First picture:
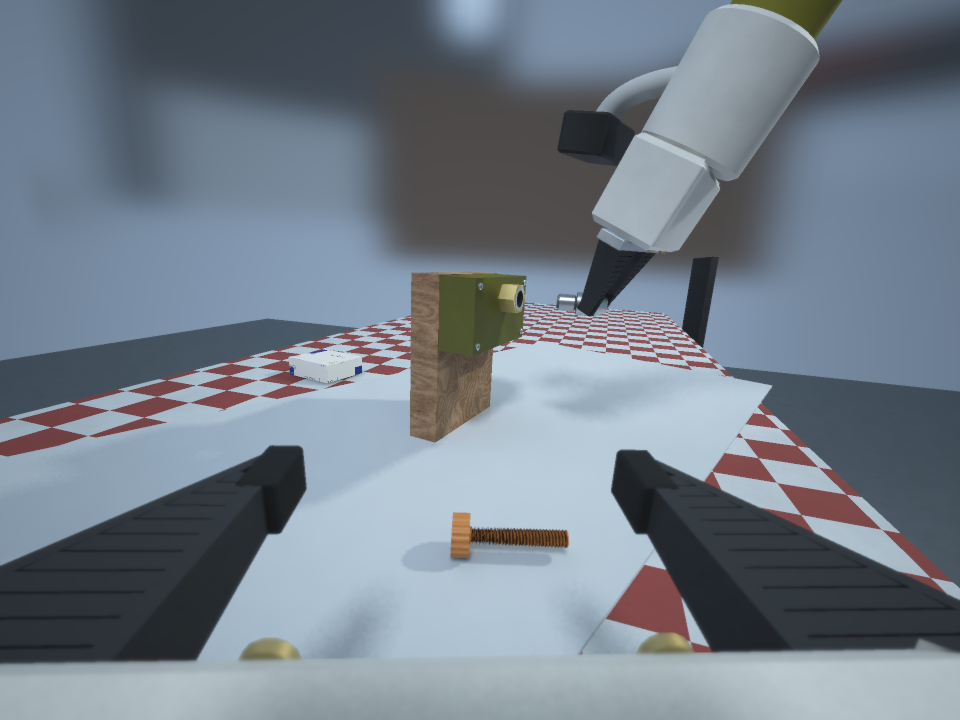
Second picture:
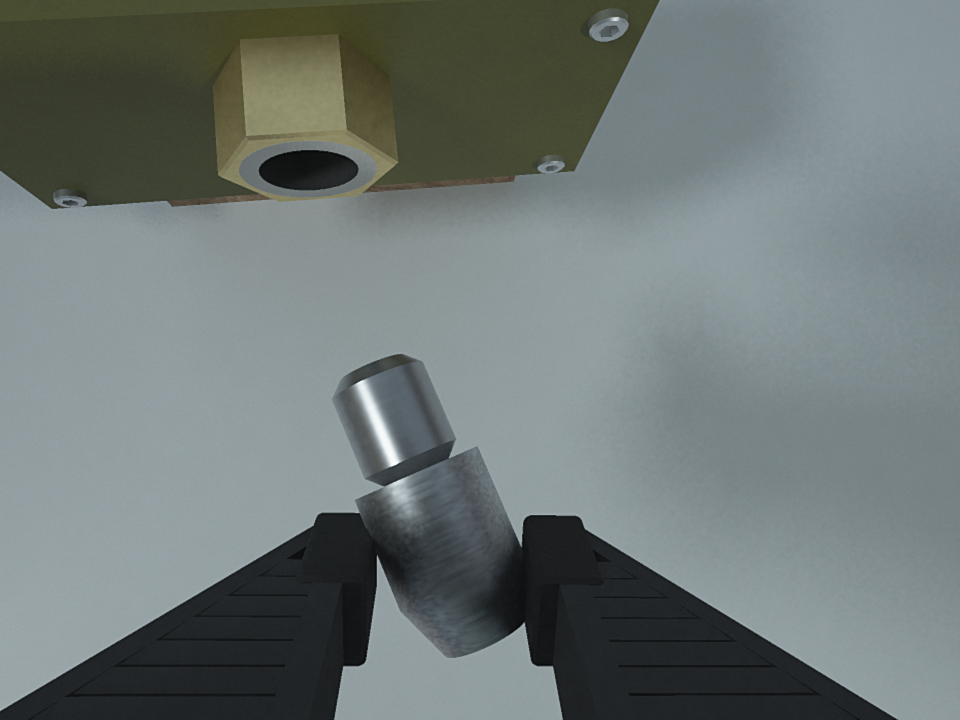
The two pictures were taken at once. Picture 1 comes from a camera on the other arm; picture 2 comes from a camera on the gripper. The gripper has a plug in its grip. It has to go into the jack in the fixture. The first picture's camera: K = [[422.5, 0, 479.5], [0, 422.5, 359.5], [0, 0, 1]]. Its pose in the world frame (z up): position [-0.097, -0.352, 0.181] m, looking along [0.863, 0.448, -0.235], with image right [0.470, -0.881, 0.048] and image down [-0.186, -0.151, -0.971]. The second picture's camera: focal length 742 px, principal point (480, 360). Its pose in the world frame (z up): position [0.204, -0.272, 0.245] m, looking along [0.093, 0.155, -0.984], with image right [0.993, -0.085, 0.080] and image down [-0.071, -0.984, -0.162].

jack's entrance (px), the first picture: (519, 298)
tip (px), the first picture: (556, 301)
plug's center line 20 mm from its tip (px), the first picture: (584, 303)
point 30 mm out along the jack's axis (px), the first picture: (559, 302)
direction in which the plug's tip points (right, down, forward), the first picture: [-0.99, -0.09, 0.14]
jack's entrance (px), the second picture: (309, 171)
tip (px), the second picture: (372, 367)
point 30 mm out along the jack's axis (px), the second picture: (327, 403)
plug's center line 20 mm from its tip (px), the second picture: (436, 518)
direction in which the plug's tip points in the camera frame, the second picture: [-0.40, -0.91, 0.11]
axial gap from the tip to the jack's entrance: 26 mm
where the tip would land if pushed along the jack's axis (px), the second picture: (354, 168)
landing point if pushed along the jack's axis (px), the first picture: (522, 298)
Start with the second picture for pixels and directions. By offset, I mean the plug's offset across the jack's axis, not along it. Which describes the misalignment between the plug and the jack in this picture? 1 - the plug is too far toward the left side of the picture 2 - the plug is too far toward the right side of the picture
2
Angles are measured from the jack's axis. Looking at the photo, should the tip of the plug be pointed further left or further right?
It should be pointed further right.
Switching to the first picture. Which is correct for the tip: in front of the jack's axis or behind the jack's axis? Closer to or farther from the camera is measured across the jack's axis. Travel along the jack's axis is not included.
behind
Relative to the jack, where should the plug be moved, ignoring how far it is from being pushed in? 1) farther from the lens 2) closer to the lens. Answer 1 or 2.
2
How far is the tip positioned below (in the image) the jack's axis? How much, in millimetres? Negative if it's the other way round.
0
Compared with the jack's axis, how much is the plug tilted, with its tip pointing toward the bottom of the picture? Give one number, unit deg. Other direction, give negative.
1
